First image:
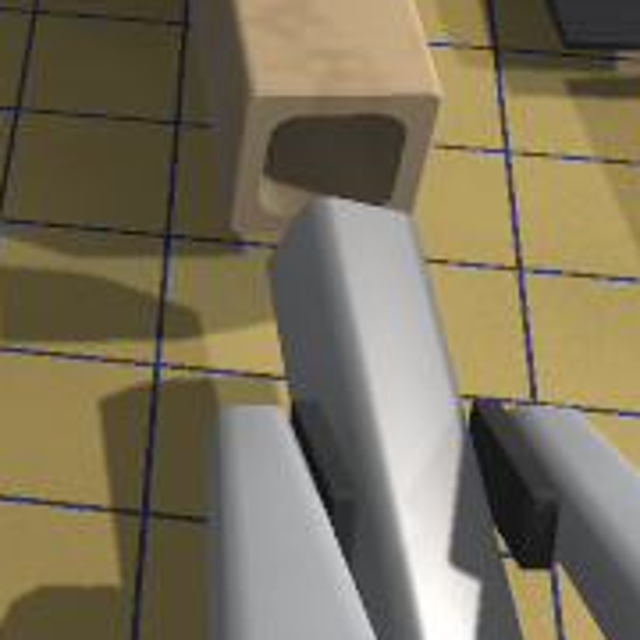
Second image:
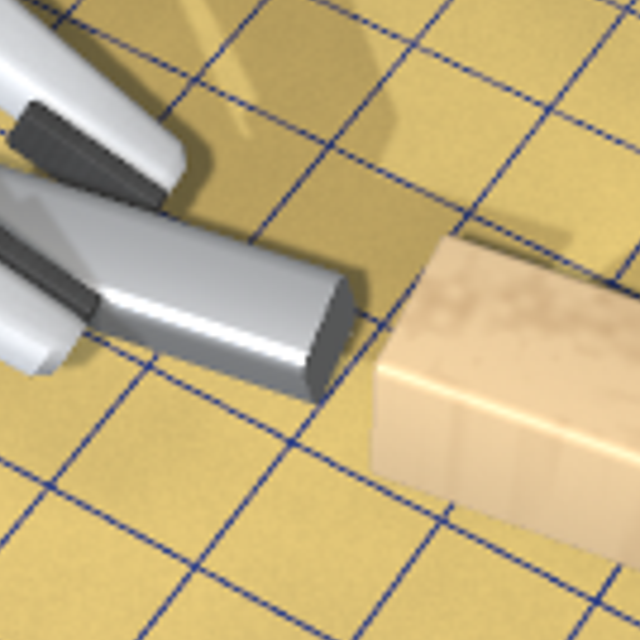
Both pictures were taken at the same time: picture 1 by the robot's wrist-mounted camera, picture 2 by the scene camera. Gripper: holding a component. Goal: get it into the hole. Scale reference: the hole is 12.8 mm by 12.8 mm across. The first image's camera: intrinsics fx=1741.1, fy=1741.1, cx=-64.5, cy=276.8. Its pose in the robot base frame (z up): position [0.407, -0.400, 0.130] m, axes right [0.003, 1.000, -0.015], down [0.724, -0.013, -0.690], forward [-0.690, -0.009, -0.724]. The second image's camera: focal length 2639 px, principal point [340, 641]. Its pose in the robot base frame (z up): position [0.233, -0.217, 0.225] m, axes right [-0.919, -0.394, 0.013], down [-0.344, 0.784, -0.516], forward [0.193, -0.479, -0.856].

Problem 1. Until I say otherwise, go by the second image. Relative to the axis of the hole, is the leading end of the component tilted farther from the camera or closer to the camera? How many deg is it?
closer, 1.6°
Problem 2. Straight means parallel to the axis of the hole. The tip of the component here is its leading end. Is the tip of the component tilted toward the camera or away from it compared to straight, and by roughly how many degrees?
Toward the camera, 1.6°
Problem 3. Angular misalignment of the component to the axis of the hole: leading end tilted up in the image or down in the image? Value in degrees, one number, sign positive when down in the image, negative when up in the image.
-1.3
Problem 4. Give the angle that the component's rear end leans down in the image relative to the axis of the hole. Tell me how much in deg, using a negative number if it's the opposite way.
1.3
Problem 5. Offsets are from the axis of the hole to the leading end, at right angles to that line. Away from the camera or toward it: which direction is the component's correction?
Toward the camera.
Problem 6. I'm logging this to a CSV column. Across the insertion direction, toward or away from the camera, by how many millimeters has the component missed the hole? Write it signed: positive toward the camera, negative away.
-2.1
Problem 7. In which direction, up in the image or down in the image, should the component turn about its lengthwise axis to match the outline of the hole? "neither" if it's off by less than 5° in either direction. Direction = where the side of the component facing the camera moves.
up
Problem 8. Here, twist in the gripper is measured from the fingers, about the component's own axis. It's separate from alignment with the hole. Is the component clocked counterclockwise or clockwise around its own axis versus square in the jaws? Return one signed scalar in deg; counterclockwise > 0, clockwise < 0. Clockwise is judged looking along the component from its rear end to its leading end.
-17.5
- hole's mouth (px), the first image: [331, 166]
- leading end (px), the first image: [339, 245]
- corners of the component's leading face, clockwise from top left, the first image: [311, 192], [424, 216], [366, 295], [258, 273]
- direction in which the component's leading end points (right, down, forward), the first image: [-0.01, -0.75, 0.66]
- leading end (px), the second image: [330, 340]
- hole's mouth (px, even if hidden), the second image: [406, 354]
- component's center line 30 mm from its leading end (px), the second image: [59, 251]
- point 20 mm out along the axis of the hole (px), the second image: [219, 288]
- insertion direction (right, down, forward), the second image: [0.92, 0.34, -0.19]
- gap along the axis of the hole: 8.1 mm
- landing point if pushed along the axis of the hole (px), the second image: [406, 367]
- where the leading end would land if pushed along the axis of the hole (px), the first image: [325, 184]
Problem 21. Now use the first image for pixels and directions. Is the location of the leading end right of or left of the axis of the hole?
left
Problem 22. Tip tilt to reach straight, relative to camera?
2.0° away from the camera.
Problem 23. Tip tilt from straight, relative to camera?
2.0° toward the camera.
